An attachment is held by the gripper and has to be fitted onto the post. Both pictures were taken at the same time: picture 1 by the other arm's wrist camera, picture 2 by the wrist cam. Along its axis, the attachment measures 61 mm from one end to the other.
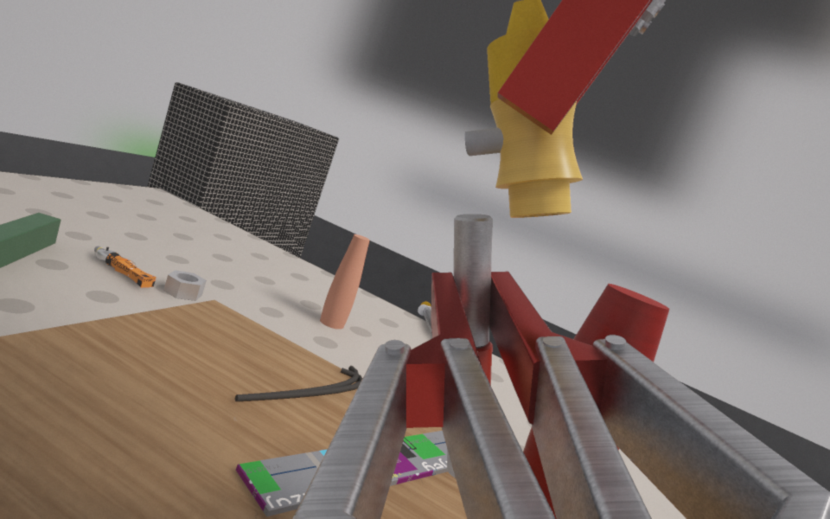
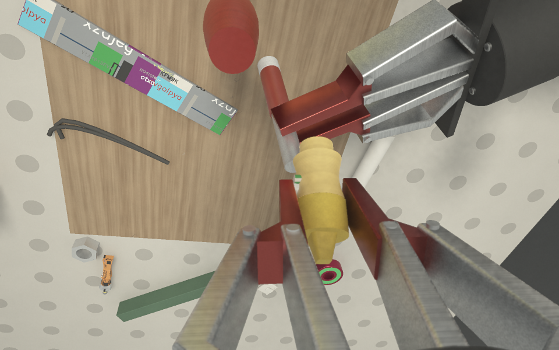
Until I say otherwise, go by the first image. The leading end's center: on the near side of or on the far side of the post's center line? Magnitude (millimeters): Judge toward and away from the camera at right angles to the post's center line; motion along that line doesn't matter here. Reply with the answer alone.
Near side, 9 mm
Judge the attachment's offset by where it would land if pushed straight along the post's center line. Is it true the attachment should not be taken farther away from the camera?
No
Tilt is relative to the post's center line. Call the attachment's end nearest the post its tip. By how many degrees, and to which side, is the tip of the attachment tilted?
6° to the right
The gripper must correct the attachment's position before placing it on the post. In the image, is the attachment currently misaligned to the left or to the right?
To the right
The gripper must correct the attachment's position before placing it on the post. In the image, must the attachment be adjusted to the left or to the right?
To the left
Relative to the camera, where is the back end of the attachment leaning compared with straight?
Away from the camera
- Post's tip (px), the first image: (473, 216)
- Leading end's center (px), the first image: (540, 215)
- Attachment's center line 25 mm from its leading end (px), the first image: (534, 128)
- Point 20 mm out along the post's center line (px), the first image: (474, 150)
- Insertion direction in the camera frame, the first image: [0.00, 0.98, 0.22]
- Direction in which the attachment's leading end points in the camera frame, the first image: [0.07, 1.00, 0.02]
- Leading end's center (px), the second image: (316, 145)
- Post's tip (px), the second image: (295, 167)
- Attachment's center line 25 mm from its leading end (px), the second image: (318, 189)
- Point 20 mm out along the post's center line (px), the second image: (303, 197)
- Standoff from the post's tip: 2 mm
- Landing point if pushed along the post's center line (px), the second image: (315, 142)
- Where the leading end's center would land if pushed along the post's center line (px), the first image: (540, 221)
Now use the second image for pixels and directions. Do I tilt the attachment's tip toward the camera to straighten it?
No.
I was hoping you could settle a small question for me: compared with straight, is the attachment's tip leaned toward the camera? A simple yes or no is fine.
Yes
